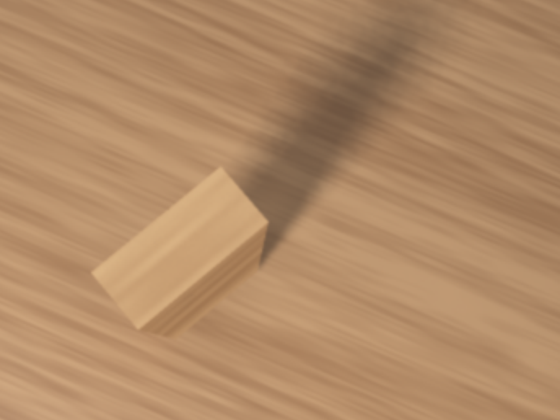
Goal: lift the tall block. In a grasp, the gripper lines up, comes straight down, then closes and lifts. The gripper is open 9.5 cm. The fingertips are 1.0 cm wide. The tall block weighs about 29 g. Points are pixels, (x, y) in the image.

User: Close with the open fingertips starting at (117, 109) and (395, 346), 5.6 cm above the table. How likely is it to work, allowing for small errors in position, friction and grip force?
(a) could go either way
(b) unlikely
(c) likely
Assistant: a
